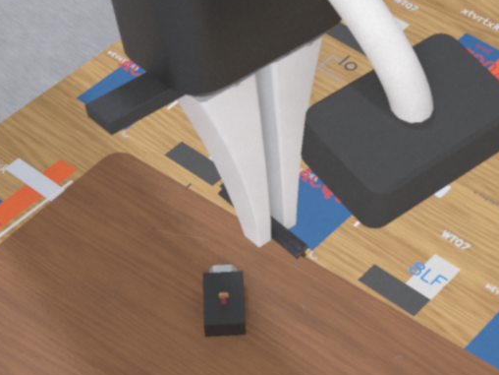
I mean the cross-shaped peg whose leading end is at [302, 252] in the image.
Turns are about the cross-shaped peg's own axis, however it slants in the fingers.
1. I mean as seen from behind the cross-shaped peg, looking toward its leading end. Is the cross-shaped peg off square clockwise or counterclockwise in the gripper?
clockwise
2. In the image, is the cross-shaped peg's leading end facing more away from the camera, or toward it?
toward
